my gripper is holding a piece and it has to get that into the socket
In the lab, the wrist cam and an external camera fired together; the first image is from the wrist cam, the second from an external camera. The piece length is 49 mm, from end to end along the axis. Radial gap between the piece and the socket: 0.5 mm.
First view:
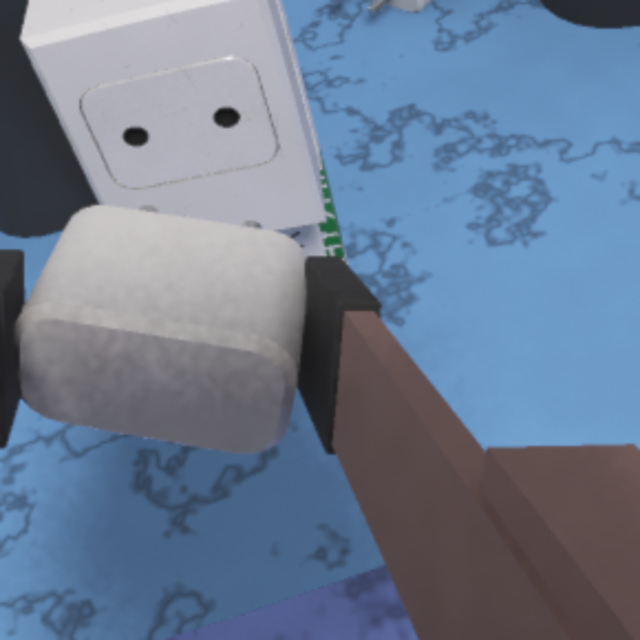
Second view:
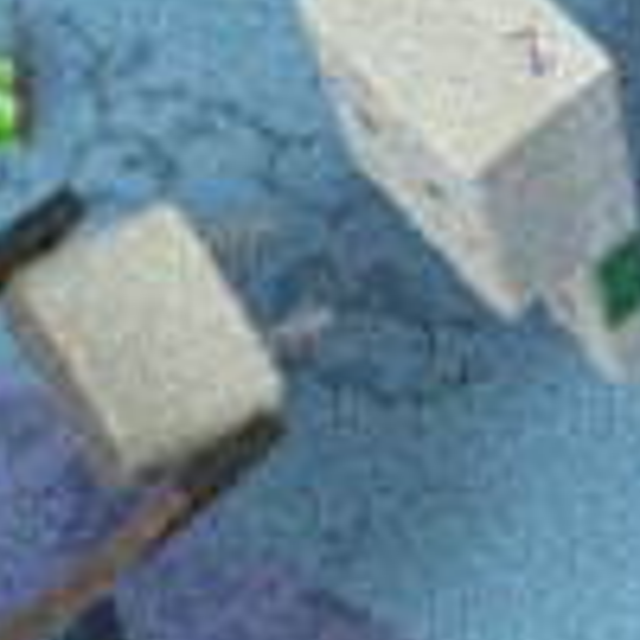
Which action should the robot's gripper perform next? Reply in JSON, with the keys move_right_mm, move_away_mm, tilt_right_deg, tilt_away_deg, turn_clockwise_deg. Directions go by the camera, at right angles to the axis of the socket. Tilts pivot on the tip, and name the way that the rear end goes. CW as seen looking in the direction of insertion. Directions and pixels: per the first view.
{"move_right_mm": -3.8, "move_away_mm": -0.2, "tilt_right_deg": 9, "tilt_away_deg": 16, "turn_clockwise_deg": -19}
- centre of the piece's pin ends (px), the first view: (200, 221)
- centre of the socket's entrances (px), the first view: (180, 127)
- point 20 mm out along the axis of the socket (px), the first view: (179, 195)
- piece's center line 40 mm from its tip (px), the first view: (160, 349)
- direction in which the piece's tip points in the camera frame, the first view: [0.19, -0.55, 0.81]
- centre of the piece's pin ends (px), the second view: (300, 267)
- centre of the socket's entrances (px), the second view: (401, 156)
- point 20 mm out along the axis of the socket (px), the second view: (315, 226)
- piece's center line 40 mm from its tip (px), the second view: (109, 365)
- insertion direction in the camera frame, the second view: [0.74, -0.65, 0.16]
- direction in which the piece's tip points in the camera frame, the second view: [0.76, -0.48, 0.44]
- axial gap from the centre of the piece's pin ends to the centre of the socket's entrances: 26.7 mm
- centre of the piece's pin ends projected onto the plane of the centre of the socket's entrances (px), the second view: (415, 173)
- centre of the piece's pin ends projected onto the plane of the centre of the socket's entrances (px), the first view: (199, 127)
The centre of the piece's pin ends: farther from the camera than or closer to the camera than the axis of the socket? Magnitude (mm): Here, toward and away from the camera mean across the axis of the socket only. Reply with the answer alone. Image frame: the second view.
closer, 0.4 mm
